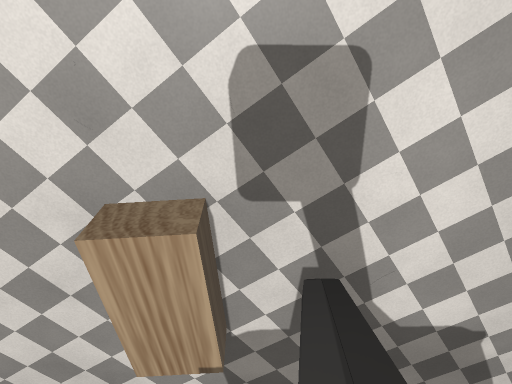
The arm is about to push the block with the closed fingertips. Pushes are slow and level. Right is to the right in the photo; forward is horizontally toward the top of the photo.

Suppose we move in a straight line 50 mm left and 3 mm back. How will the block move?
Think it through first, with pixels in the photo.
The push goes from (319, 286) to (183, 293).
In the photo, it goes mostly left.
The center of mass is at (168, 294).
The push's line passes through the center of mass.
Pushing left, through the center of mass, slides it with almost no turn.
Answer: It slides along with almost no turn.
